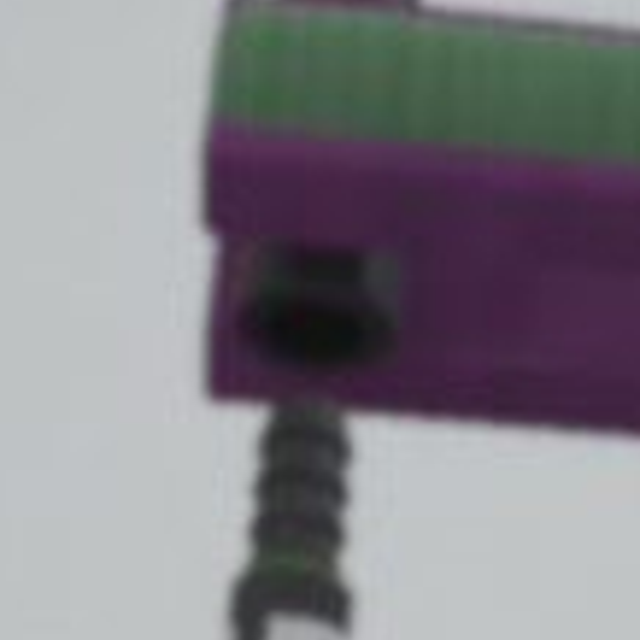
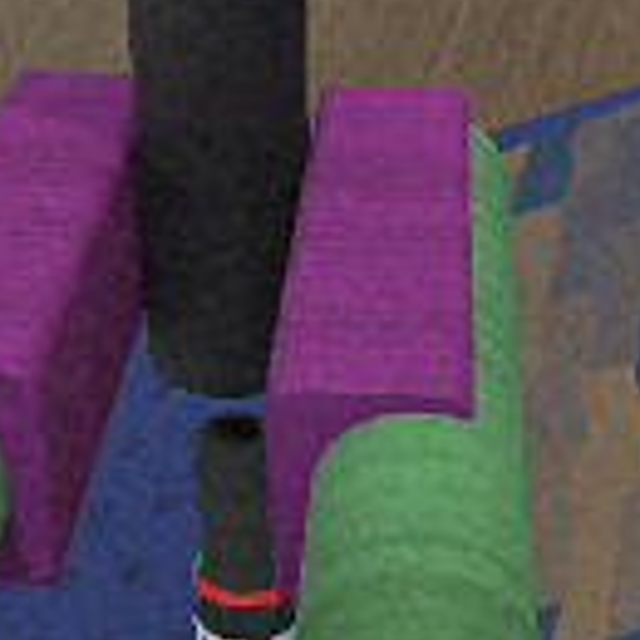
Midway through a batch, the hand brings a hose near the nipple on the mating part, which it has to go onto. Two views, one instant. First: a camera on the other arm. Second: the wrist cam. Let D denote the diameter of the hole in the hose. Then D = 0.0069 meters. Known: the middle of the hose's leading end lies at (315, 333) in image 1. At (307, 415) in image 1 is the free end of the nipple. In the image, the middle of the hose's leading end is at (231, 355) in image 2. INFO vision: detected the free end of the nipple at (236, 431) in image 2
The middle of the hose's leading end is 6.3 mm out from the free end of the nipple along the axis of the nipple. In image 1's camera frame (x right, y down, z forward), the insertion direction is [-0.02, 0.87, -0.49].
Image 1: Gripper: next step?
It's lined up and straight, so push it straight on.
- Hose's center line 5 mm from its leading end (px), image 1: (321, 271)
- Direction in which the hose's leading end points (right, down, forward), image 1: [-0.03, 0.87, -0.48]
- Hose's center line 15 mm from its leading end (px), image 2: (222, 152)
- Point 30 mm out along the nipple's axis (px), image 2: (220, 21)
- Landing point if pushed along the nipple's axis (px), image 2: (235, 431)
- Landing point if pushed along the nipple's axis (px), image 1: (307, 414)
